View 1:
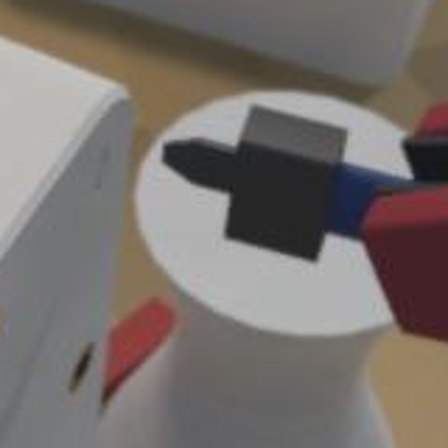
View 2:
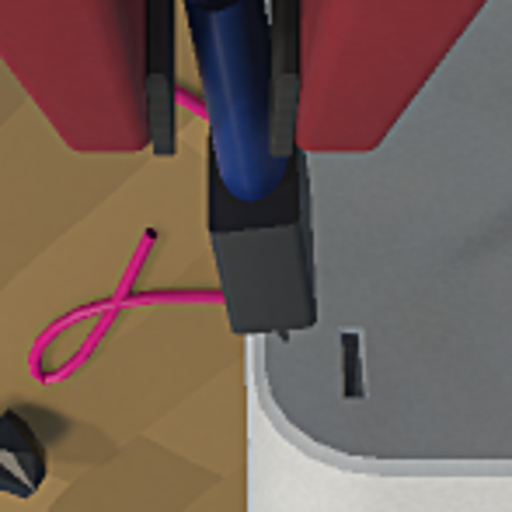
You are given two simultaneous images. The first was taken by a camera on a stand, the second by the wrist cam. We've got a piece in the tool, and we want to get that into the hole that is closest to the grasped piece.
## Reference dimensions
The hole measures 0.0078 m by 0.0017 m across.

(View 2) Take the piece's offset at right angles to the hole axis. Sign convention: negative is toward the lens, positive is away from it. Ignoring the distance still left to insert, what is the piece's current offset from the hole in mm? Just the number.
-0.7
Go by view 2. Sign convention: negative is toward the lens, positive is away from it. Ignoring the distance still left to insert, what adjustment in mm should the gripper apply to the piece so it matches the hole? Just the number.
0.7
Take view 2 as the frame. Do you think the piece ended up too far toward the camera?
Yes
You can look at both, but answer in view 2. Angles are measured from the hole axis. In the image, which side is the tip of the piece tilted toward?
Right
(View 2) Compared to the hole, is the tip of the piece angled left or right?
Right.
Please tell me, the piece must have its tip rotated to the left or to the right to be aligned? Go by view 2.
To the left.
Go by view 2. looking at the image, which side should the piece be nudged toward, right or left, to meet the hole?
right
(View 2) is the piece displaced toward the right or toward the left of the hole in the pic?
toward the left
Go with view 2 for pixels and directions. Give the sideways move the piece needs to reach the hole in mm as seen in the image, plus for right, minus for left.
+6.3 mm
